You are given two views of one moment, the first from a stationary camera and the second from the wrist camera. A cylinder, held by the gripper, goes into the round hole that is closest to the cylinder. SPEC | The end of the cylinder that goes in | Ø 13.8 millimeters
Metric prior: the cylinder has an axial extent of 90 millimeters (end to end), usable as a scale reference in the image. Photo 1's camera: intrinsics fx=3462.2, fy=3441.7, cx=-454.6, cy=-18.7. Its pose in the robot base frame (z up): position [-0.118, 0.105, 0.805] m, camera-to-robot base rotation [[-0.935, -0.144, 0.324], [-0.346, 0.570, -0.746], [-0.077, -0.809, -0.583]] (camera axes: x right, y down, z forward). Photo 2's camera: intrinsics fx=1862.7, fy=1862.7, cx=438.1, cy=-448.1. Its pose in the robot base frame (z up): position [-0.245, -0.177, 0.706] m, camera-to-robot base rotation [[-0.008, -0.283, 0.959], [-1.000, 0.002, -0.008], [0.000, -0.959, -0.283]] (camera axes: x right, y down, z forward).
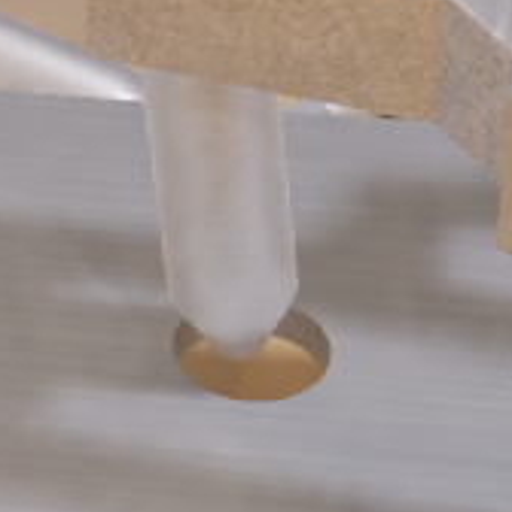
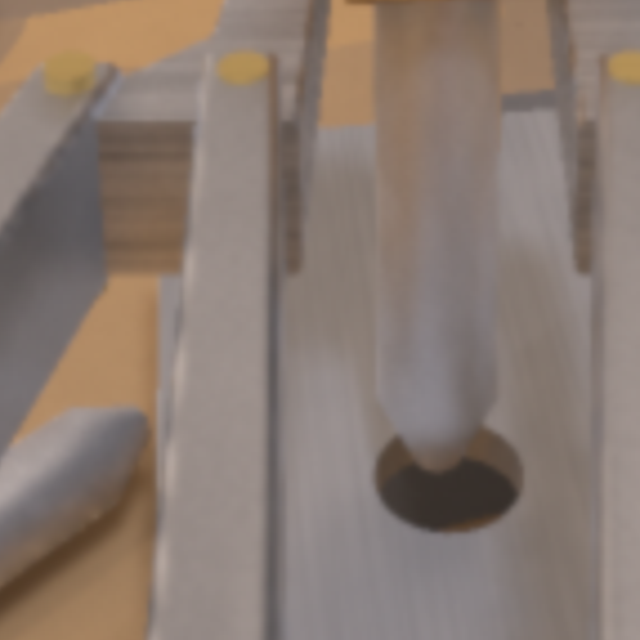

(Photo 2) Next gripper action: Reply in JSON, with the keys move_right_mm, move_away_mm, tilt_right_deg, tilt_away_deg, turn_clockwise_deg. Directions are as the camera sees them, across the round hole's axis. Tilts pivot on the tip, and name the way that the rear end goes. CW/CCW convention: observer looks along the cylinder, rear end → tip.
{"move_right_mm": 1.3, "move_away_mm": -1.1, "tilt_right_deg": 0, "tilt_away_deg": -7, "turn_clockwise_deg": 0}
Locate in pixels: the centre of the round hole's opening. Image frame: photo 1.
[251, 348]
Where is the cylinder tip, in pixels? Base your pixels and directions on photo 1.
[239, 344]
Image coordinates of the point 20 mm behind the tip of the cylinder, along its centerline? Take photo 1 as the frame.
[223, 200]
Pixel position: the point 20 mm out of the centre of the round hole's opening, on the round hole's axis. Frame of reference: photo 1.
[259, 208]
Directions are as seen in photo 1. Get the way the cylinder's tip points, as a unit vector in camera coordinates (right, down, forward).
[0.20, 0.82, 0.54]
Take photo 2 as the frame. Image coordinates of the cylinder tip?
[437, 456]
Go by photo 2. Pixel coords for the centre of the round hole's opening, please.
[449, 474]
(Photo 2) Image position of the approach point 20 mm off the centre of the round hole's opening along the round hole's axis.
[449, 325]
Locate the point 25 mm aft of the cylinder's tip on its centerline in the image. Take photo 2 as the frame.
[437, 251]
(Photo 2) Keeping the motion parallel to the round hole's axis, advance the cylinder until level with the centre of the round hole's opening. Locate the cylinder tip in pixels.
[437, 467]
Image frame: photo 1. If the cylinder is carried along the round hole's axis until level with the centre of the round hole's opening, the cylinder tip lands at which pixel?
[239, 354]
